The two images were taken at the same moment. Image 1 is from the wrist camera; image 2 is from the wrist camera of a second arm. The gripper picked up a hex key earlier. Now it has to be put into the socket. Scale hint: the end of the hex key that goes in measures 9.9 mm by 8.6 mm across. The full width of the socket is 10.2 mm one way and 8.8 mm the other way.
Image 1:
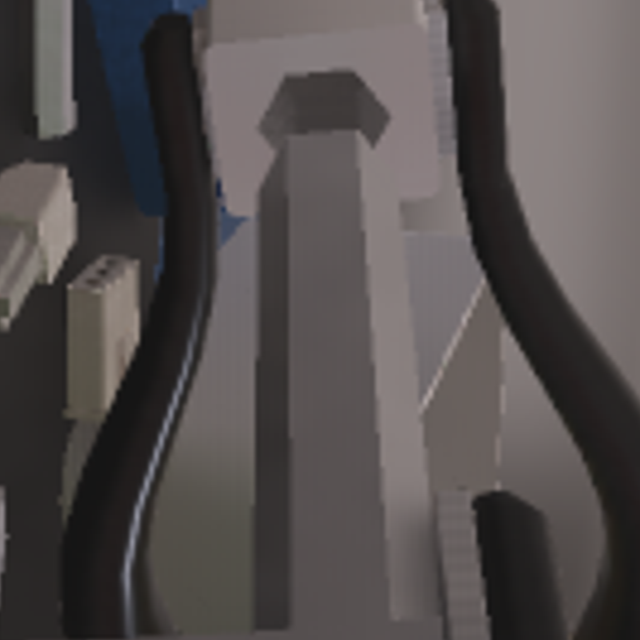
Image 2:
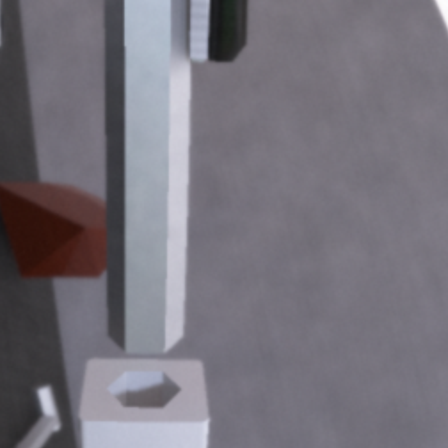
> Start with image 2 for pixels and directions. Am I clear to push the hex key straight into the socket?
Yes. It's lined up and straight, so guide it straight in.
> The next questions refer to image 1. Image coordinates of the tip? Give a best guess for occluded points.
x=327, y=178
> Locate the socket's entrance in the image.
x=324, y=123
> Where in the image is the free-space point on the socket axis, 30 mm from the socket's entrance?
x=335, y=363
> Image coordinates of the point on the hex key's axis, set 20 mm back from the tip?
x=334, y=344
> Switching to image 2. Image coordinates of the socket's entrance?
x=144, y=388
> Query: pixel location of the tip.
x=145, y=339
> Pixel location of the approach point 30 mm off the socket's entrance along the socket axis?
x=146, y=179
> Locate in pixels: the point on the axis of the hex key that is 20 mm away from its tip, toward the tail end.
x=146, y=196
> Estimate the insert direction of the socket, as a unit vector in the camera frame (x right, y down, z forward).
[0.00, 0.97, 0.24]
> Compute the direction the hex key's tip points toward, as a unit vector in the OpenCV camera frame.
[0.00, 0.97, 0.25]
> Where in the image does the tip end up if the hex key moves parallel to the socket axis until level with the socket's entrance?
x=144, y=389
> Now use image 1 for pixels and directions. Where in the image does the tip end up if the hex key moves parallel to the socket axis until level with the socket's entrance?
x=324, y=123
